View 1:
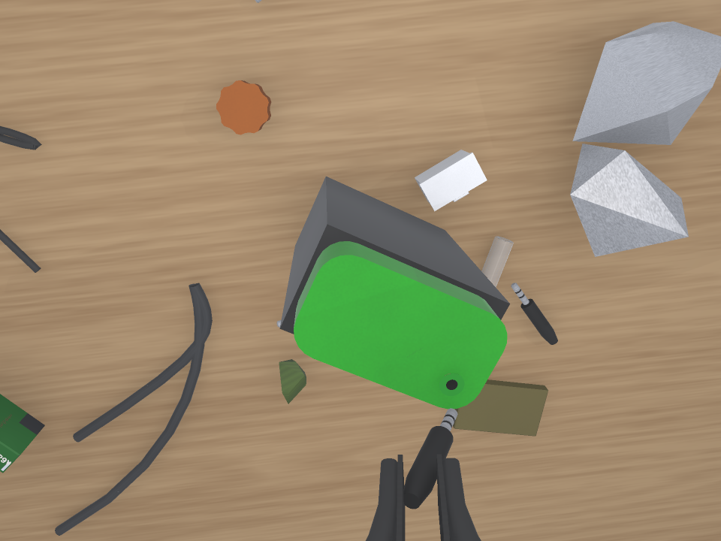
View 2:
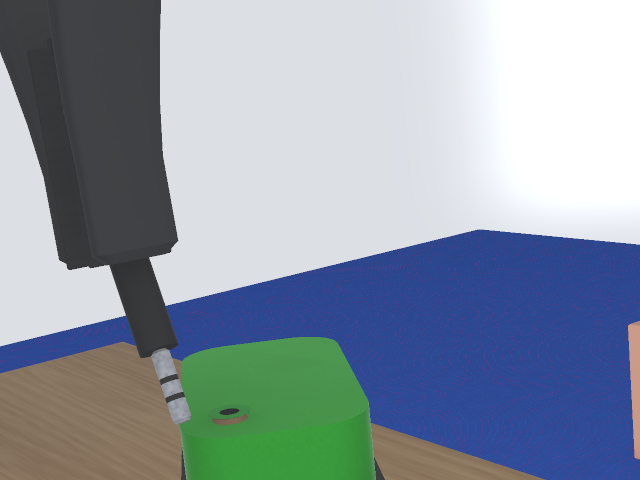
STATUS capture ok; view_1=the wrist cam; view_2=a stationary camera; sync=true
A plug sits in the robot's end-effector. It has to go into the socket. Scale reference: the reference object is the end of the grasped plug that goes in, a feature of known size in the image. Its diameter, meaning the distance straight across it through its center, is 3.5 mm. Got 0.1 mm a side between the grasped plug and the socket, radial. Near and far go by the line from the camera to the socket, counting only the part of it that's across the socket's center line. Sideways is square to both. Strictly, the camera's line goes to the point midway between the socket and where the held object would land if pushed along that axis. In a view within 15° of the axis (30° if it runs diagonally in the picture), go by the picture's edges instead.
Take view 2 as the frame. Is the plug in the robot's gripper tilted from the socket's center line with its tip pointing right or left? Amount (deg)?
right, 12°

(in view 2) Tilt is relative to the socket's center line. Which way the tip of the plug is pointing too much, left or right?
It points too much to the right.

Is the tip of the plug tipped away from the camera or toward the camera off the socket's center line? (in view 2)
toward

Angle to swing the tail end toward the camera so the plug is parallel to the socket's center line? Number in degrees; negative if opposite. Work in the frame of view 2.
24

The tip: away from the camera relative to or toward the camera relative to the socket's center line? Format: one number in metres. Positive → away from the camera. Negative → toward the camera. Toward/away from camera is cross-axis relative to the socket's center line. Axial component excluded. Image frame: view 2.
-0.0044

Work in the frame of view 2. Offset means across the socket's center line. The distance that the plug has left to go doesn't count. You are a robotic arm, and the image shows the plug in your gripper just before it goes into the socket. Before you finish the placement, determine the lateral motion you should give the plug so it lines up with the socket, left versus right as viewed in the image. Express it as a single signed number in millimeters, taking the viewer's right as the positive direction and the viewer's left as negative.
+8.6 mm

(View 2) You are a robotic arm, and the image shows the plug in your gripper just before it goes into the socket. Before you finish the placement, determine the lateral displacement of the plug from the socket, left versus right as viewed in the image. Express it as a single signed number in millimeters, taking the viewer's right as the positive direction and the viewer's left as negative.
-8.6 mm

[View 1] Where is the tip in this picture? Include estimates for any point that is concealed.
(452, 412)

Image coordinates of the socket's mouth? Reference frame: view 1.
(451, 384)

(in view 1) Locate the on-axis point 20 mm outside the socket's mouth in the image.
(467, 419)

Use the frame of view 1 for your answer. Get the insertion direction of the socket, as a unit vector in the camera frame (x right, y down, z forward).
[-0.06, -0.30, 0.95]

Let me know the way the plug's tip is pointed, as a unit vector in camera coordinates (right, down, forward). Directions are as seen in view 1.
[0.39, -0.31, 0.87]

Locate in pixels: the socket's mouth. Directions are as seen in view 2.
(229, 411)

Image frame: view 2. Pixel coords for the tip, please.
(183, 422)

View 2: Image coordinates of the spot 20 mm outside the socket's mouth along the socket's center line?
(217, 308)

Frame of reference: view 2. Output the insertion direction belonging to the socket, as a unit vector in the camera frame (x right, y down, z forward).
[0.10, 0.98, 0.17]

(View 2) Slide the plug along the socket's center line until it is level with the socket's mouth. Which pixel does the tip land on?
(183, 425)

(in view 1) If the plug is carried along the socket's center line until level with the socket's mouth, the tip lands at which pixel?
(452, 411)
